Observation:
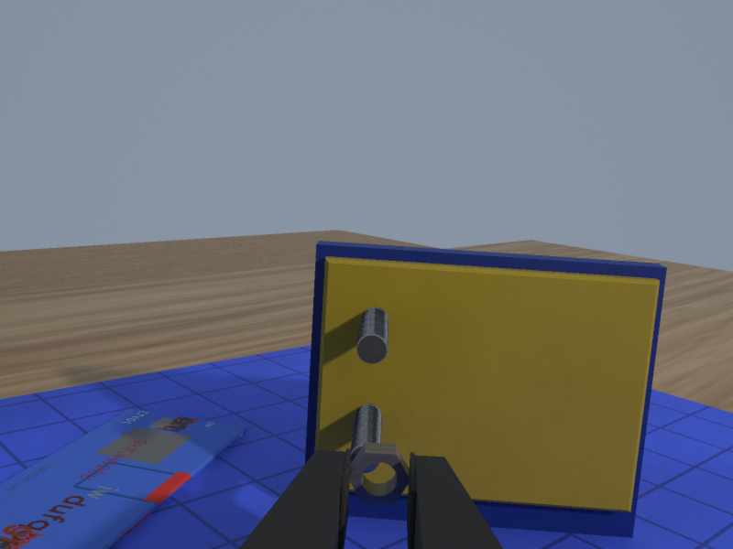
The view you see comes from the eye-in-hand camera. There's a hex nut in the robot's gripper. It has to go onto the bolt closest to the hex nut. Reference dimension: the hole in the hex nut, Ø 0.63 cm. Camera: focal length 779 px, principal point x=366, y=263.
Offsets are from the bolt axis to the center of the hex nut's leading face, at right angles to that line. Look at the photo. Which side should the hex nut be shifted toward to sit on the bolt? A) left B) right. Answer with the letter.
A

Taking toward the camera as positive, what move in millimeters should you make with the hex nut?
-2 mm
